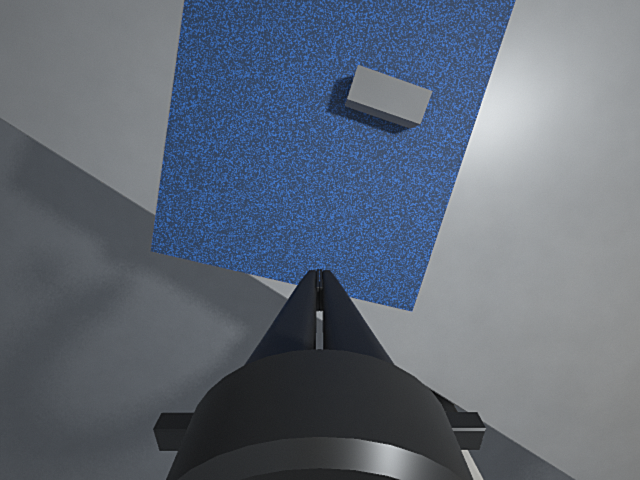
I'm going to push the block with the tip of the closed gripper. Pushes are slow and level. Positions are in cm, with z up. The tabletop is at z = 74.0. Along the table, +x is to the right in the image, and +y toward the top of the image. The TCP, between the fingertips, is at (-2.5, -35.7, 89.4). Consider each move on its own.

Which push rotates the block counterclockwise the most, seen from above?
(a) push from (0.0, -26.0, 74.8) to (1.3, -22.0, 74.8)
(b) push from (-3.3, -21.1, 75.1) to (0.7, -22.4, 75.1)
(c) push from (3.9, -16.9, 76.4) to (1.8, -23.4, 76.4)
(c)

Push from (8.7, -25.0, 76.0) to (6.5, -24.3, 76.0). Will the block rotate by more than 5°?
No.

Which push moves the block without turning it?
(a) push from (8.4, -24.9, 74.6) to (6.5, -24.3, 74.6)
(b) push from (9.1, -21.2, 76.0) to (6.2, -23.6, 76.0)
(a)
